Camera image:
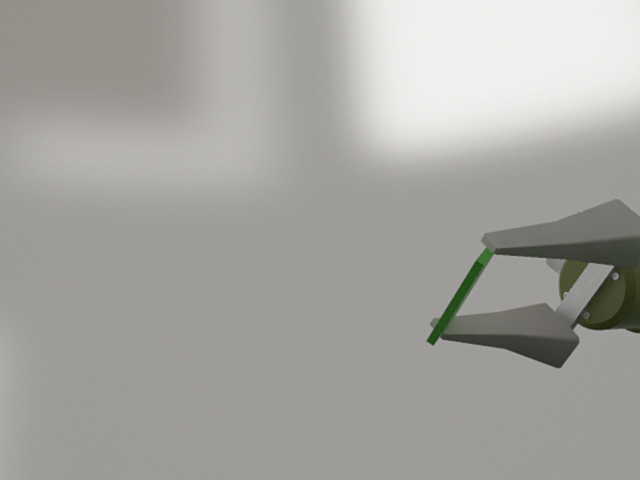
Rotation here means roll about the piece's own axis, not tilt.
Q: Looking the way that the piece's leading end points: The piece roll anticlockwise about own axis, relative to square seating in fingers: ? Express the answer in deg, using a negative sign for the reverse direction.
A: 0
